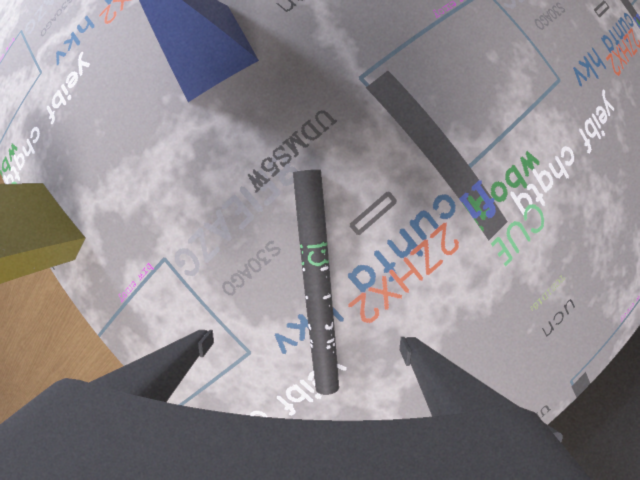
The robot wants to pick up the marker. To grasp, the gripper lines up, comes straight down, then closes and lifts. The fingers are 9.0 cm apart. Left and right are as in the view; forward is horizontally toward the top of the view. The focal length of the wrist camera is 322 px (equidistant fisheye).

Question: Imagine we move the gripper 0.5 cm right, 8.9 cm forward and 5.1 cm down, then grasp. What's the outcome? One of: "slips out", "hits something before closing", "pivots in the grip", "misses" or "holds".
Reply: misses

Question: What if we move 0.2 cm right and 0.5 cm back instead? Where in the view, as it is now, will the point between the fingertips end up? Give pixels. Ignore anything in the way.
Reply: (308, 351)

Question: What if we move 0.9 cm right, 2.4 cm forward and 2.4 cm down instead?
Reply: (325, 279)

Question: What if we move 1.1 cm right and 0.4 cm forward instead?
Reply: (328, 334)
